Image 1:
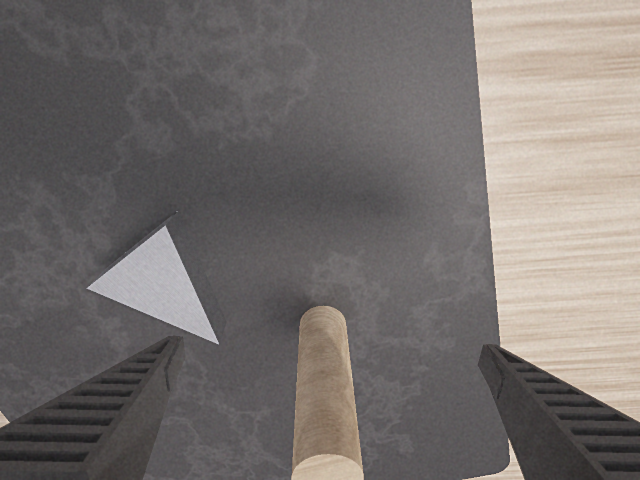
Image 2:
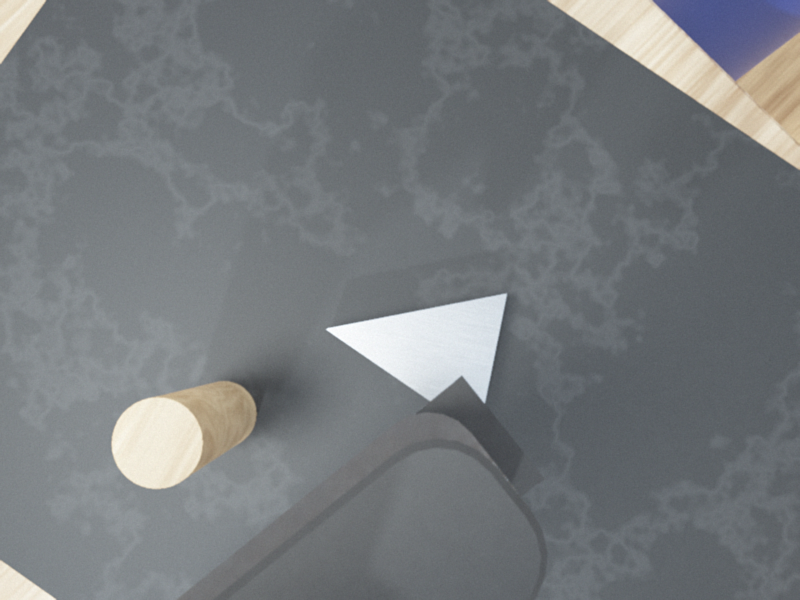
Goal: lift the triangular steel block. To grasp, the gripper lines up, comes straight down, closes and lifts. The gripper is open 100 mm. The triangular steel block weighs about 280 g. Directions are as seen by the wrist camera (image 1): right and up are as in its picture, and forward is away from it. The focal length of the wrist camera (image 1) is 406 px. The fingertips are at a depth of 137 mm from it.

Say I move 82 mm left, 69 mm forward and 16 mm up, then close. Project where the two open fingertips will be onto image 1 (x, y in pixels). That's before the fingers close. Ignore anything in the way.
(68, 279) and (267, 285)

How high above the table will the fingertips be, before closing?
14 mm

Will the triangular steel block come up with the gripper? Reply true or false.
true

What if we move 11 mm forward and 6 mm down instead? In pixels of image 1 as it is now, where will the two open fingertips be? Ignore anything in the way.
(194, 356) and (468, 363)

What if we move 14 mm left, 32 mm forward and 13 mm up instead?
(177, 295) and (417, 302)

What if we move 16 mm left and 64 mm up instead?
(136, 156) and (432, 168)

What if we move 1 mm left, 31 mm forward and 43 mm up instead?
(206, 223) and (447, 231)

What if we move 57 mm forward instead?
(224, 315) and (433, 321)

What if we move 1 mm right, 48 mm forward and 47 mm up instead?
(222, 214) and (440, 222)

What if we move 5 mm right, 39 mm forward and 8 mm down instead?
(226, 342) and (456, 348)
